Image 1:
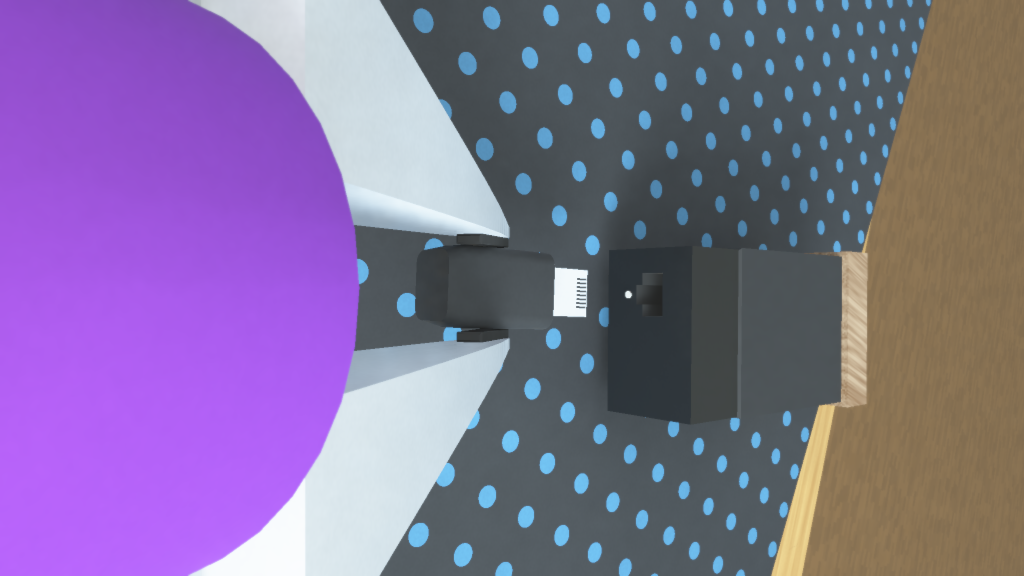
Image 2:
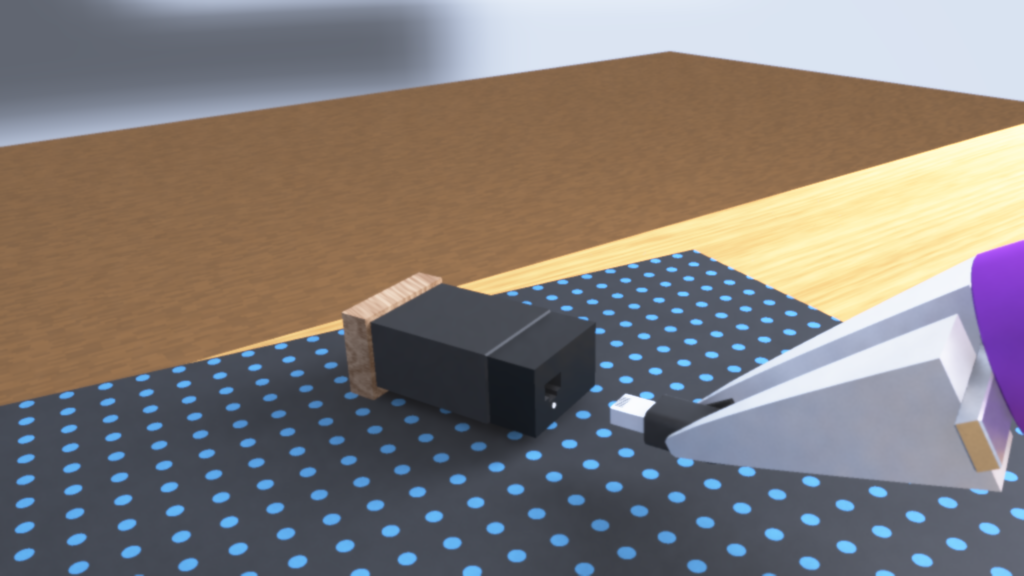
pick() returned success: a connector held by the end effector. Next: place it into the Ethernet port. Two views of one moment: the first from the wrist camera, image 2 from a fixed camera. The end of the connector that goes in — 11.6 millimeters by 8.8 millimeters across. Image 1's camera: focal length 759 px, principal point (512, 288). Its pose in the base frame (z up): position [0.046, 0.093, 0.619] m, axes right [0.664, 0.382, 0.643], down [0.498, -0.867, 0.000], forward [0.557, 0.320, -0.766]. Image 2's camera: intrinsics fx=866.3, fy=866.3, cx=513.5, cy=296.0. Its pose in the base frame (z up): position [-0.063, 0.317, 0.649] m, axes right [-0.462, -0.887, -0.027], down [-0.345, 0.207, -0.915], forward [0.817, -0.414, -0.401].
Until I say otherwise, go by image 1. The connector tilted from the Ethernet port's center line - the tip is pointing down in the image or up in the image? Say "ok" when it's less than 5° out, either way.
ok
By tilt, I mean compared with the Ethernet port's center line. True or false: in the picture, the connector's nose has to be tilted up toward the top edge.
True
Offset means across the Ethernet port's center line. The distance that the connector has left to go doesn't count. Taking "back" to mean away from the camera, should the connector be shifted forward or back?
forward
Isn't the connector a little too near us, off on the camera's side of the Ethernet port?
No
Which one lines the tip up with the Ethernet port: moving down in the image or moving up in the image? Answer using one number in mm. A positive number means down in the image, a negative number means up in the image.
0.0
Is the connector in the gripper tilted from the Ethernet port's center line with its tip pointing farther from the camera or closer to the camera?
farther
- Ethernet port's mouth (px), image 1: (652, 294)
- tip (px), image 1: (577, 293)
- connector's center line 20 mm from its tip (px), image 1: (520, 290)
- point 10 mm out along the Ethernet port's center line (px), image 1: (628, 294)
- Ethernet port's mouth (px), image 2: (553, 386)
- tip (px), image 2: (617, 408)
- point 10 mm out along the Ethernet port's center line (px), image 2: (575, 392)
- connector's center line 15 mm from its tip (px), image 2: (654, 418)
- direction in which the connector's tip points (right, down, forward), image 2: [-0.82, -0.18, 0.55]
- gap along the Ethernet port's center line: 27.8 mm
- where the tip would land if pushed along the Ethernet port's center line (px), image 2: (553, 389)
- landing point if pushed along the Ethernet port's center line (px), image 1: (648, 294)
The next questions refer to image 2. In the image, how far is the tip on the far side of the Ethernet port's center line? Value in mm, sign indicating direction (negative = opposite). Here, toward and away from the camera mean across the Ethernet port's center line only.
0.7
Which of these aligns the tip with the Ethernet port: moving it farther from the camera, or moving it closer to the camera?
closer
